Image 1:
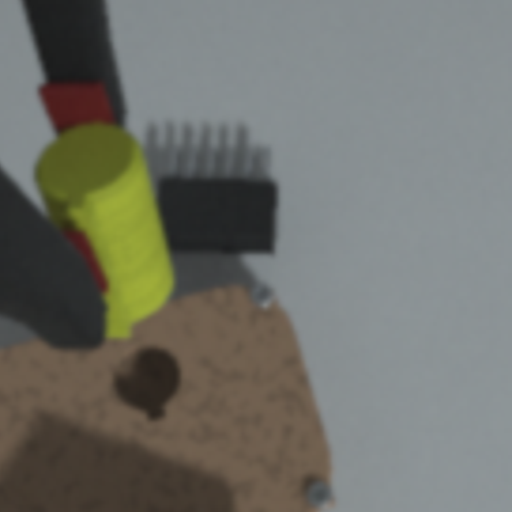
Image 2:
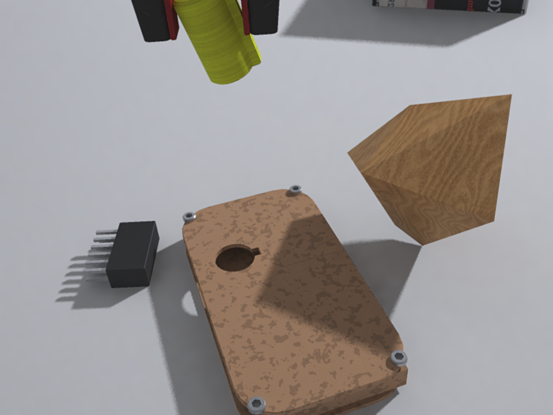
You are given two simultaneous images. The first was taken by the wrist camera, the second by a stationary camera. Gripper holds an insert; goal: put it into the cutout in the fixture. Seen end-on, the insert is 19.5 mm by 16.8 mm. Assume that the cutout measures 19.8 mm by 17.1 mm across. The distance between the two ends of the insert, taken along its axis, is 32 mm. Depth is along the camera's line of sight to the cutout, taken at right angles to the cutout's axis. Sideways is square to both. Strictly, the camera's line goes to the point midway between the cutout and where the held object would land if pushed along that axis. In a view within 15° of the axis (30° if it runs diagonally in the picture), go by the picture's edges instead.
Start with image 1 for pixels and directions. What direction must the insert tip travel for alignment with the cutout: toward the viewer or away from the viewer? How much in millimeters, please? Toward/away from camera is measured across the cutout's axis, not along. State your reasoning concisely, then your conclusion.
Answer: Image 1: bottom at (126, 287), cutout at (146, 377)
Image 2: bottom at (232, 71), cutout at (234, 257)
Let g be the gap along the axis, d the offset away from image 1's camera, and s the offset to the right in image 1
s ≈ 3.8 mm
In image 1 it looks 15.4 mm out along the axis: 0.31 g + 0.95 d - 0.02 s = 15.4
In image 2 it looks 64.4 mm out along the axis: 0.73 g - 0.24 d + 0.64 s = 64.4
Solving: g = 81.5 mm, d = -10.3 mm
Answer: Away, 10.3 mm
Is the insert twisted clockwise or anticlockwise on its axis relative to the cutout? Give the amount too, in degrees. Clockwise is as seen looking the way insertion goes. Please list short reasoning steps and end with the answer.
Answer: Across its bottom, its midline runs from (85, 288) to (167, 286)
Matched to the cutout, that would run from (85, 298) to (166, 276)
So it's rolled about 17° clockwise
Answer: Clockwise, 17°
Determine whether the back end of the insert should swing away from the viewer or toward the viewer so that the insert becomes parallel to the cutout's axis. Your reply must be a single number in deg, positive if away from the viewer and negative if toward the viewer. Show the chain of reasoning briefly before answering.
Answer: If it were straight, the insert would be seen about 23° from end-on
It's seen about 40° from end-on
Its back end leans 40 - 23 = 17° away from the viewer, so its bottom points toward the viewer
Answer: -17
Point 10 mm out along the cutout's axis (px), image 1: (141, 365)
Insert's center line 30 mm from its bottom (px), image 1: (88, 165)
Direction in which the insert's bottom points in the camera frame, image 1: [0.06, 0.49, 0.87]
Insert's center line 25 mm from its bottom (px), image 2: (203, 8)
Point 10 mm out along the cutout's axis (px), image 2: (232, 240)
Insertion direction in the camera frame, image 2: [0.06, 0.77, 0.63]
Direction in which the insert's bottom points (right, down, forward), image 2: [0.34, 0.68, 0.65]
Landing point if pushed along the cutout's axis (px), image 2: (252, 243)
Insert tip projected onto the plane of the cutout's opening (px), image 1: (177, 407)
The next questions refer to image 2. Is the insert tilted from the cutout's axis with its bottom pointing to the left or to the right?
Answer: Right
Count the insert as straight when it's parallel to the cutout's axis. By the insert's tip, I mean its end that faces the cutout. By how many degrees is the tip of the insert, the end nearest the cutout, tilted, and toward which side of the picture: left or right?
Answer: 17° to the right
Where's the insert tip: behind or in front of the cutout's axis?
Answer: Behind
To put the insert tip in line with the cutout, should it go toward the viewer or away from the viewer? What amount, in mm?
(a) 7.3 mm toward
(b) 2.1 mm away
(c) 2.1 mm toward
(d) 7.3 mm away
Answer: a
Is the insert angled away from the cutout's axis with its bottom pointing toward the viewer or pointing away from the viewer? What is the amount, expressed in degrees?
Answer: Away, 2°
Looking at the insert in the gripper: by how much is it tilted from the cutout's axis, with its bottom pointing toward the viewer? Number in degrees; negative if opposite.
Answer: -2
